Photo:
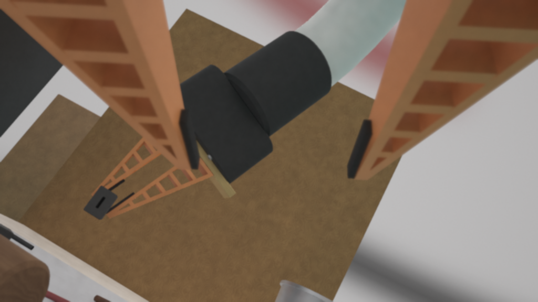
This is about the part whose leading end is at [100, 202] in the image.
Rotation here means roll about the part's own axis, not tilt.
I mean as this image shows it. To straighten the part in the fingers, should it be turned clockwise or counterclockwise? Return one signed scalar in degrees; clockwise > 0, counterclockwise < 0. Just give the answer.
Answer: 20
